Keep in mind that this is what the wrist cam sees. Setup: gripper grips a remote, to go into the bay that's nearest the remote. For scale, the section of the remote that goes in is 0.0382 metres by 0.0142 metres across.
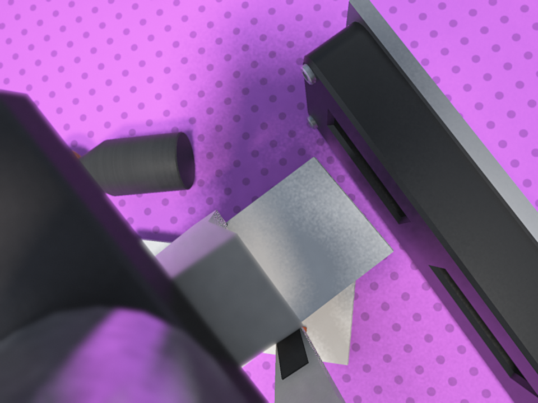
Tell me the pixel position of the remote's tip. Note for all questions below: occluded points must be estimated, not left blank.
[351, 206]

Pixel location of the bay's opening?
[364, 169]

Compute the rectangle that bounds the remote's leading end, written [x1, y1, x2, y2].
[315, 157, 393, 254]

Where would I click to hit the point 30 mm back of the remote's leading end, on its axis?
[278, 262]

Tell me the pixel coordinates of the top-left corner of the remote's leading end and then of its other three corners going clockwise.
[315, 157], [393, 249], [386, 254], [316, 170]

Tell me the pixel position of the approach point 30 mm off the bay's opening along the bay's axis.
[288, 220]

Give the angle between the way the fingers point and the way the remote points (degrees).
85°

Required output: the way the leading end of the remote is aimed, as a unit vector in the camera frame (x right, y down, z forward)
[0.80, -0.60, 0.03]

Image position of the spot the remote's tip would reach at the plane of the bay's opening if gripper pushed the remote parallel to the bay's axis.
[378, 188]

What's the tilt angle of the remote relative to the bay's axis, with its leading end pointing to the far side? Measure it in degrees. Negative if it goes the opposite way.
5

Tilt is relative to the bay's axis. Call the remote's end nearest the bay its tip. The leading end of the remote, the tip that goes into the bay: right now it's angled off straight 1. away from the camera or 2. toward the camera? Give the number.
1

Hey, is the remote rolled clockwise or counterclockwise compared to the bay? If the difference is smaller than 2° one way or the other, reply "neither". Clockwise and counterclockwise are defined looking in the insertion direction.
counterclockwise

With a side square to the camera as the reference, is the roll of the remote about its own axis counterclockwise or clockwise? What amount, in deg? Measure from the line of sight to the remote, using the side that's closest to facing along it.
counterclockwise, 8°

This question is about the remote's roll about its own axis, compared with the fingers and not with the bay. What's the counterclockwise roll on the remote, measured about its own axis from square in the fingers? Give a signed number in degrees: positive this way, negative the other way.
26
